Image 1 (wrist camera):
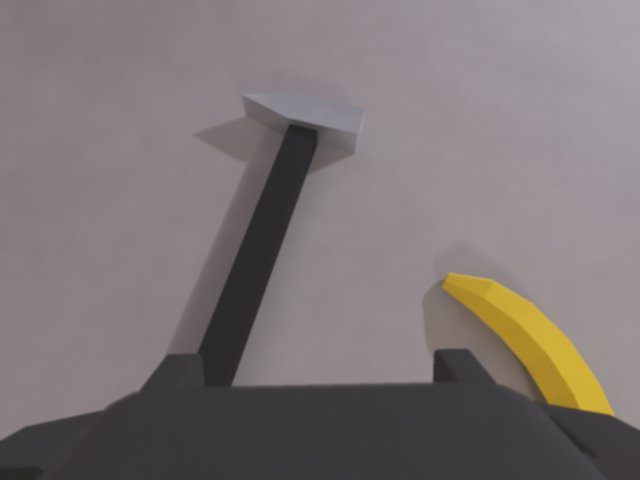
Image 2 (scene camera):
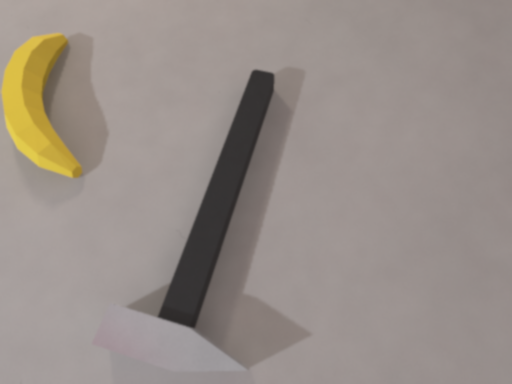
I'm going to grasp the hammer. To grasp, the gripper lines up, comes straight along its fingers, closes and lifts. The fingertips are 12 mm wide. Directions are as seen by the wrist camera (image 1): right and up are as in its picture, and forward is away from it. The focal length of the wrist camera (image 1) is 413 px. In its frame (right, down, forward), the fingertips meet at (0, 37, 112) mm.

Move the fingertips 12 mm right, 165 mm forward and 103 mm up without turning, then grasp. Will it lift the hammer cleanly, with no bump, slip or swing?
No.

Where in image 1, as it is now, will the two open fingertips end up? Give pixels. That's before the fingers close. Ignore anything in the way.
(291, 142) and (383, 141)

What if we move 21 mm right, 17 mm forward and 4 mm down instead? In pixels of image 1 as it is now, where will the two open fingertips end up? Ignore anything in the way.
(285, 370) and (483, 367)

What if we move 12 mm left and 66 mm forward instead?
(220, 326) and (363, 323)

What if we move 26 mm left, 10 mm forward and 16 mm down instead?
(125, 421) and (335, 417)

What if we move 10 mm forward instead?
(213, 366) and (423, 362)

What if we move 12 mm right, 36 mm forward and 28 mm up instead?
(265, 266) and (437, 263)

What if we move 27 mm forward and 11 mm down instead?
(227, 383) and (410, 379)

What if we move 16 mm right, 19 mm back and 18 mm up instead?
(250, 327) and (523, 322)

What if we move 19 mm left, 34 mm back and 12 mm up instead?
(54, 374) and (383, 368)
